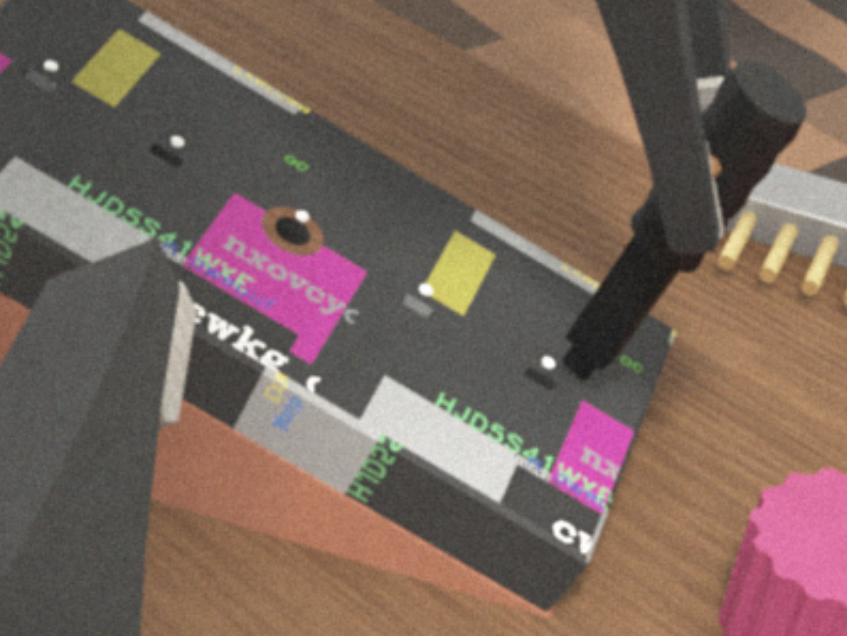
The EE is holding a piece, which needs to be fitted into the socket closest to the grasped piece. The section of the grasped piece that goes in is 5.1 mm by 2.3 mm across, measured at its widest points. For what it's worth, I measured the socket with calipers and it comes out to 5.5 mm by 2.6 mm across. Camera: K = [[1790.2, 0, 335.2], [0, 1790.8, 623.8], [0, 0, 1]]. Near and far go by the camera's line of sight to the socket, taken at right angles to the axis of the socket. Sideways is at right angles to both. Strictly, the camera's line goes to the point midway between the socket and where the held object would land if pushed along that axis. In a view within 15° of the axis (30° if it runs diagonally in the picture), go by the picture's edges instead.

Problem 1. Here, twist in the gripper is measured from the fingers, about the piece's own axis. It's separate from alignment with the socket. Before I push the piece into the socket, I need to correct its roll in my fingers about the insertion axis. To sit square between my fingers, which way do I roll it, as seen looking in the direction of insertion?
Counterclockwise
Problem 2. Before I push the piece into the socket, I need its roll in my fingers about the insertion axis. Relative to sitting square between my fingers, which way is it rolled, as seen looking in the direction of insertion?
Clockwise
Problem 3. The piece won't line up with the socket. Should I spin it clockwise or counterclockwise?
Spin it 19.6° counterclockwise.
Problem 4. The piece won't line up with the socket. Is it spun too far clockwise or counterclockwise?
It's spun 19.6° too far clockwise.
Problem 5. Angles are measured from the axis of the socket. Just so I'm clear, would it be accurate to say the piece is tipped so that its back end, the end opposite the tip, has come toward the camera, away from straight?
Yes
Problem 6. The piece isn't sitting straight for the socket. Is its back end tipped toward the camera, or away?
Toward
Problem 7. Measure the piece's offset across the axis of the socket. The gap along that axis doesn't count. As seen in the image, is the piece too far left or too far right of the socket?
Too far right
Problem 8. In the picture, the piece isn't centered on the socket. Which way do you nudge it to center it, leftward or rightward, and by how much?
Leftward, 3.5 mm
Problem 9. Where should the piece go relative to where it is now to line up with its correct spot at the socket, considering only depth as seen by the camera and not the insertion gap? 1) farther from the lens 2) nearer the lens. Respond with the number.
2
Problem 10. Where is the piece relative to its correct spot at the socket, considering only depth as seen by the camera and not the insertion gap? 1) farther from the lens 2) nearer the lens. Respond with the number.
1
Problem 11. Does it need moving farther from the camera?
No.
